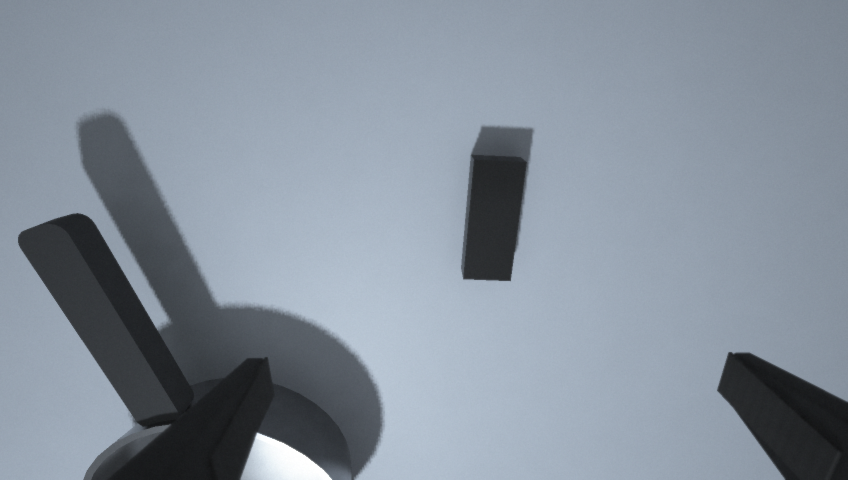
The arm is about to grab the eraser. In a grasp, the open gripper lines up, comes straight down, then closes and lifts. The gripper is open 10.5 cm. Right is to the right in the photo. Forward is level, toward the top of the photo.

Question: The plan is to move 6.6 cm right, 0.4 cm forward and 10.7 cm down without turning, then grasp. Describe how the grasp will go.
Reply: A finger hits the eraser on the way in.

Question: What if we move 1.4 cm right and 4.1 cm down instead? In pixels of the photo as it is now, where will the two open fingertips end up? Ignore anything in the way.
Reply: [358, 293] and [682, 289]

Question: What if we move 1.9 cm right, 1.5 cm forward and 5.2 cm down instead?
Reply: [372, 236] and [686, 233]

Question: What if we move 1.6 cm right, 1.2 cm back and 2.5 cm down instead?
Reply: [358, 352] and [708, 348]

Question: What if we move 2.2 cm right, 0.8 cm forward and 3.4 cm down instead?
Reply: [378, 280] and [726, 276]

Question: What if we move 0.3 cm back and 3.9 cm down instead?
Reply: [313, 303] and [639, 299]

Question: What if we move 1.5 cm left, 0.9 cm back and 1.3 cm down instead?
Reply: [238, 371] and [626, 366]

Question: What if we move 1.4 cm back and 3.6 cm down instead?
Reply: [314, 337] and [637, 334]

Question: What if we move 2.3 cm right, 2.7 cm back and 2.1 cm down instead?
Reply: [383, 402] and [730, 399]
